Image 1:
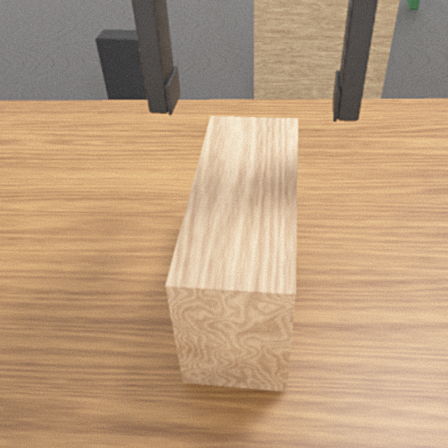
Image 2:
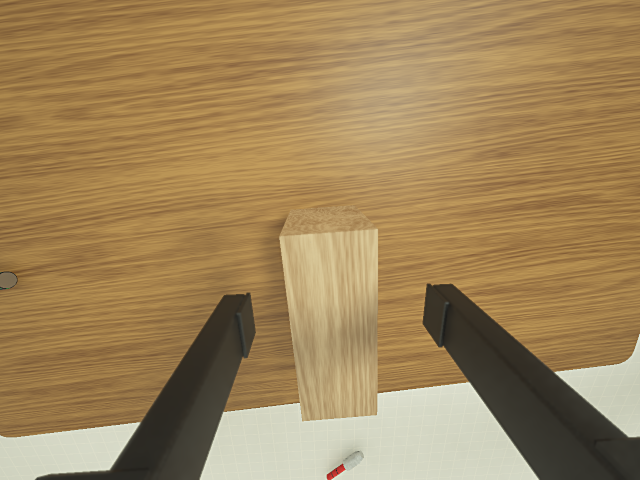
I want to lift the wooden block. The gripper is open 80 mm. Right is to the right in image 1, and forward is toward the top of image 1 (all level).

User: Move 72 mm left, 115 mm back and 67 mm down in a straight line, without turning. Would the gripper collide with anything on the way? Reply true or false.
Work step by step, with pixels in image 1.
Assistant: Path of the gripper's tip: (252, 108) to (98, 386)
Height above the table: 96 mm to 29 mm
After 52 mm, a finger hits the wooden block at (290, 185).
Answer: true
